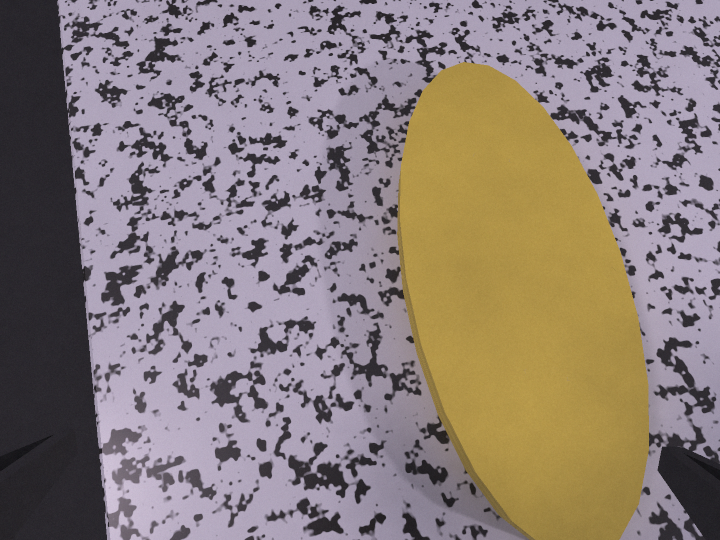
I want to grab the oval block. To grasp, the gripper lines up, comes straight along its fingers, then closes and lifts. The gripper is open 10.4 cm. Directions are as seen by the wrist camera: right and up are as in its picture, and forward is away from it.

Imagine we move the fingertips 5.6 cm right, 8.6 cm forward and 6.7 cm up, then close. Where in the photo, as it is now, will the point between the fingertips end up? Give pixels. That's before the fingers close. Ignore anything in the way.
(521, 171)

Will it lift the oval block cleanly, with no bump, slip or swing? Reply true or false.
false

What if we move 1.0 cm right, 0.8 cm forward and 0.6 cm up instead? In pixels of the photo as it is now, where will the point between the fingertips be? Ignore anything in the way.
(414, 406)

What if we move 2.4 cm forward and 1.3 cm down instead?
(363, 470)

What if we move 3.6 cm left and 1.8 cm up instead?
(160, 347)

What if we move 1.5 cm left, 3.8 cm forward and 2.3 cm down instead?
(305, 486)

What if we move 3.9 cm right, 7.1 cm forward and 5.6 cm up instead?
(484, 195)

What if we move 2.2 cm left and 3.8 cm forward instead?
(275, 395)
